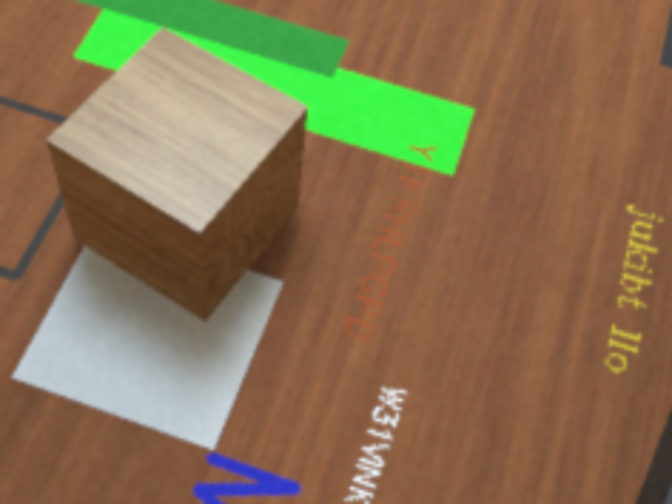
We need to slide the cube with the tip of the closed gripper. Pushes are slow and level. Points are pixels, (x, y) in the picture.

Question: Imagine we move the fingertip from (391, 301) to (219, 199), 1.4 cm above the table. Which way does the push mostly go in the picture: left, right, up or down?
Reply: left

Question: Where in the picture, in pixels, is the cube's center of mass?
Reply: (184, 176)

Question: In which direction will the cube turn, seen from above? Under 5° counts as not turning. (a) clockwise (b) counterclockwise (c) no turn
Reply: c
